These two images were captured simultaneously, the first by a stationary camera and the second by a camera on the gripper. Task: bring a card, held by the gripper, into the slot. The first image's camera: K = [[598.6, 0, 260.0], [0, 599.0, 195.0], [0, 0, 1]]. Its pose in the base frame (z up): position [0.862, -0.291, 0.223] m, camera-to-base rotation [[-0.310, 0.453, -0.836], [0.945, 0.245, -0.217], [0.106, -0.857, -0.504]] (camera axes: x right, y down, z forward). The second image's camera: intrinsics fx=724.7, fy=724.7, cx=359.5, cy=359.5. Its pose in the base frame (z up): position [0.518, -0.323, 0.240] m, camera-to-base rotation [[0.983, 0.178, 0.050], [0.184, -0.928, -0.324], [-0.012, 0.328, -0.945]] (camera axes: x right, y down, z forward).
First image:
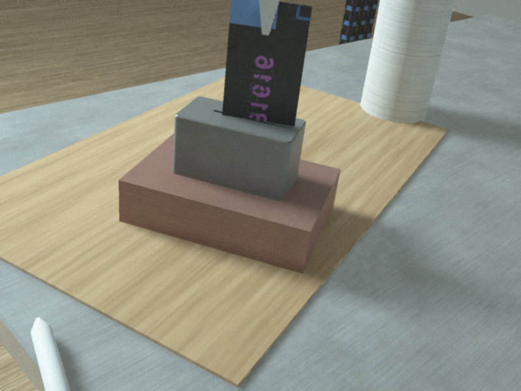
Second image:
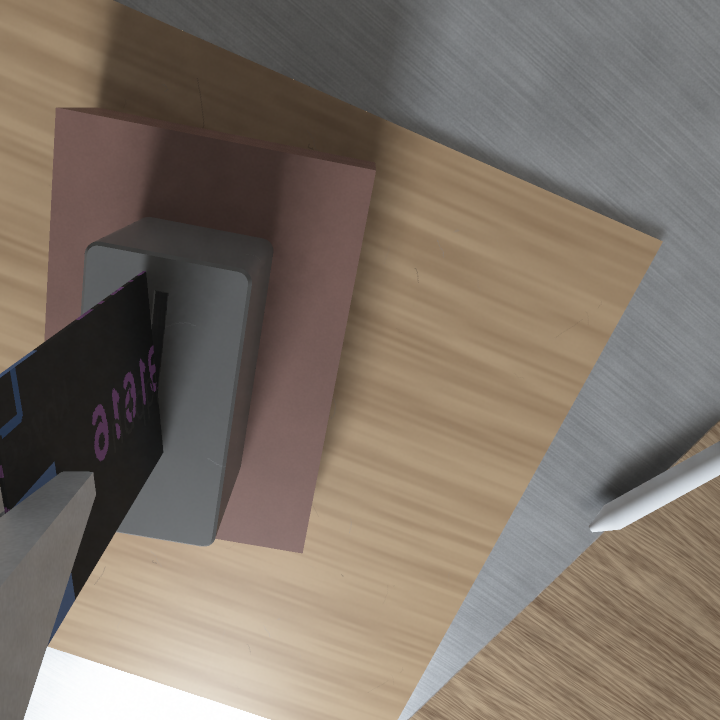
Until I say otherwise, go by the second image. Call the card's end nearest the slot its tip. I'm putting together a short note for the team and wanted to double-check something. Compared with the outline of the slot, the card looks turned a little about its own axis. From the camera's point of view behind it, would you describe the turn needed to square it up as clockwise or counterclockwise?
Clockwise
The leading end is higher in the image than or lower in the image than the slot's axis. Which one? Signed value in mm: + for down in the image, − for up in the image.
-7
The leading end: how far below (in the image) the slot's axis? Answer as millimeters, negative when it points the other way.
-7
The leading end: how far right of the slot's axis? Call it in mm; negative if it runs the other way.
1
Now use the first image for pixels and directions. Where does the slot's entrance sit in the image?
(249, 118)
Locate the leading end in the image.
(258, 120)
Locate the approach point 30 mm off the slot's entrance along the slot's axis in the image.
(253, 79)
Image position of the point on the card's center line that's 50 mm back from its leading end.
(265, 53)
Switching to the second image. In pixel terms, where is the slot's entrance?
(151, 387)
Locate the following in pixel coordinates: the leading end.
(153, 365)
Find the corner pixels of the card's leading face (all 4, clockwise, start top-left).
(143, 276), (146, 276), (163, 447), (160, 447)
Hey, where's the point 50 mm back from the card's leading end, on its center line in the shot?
(88, 443)
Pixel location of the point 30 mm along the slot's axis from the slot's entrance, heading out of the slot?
(116, 431)
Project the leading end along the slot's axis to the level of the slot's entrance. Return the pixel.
(153, 365)
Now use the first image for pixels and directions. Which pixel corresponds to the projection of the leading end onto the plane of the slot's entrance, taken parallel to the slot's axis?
(258, 120)
